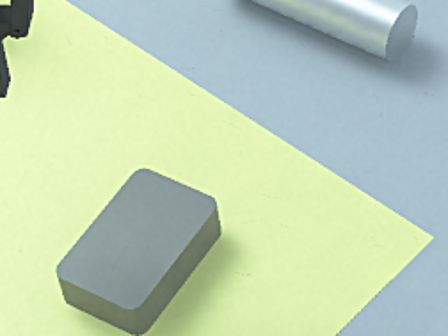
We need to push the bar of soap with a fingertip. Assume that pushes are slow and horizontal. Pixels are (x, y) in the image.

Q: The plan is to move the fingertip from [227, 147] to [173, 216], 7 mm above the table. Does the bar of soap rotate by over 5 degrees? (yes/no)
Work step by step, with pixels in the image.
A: In the image, it goes mostly down.
The center of mass is at [140, 250]. Projected to the push's height, it's at [141, 255].
The push's line passes through the center of mass.
Pushing down, through the center of mass, slides it with almost no turn.
Answer: no
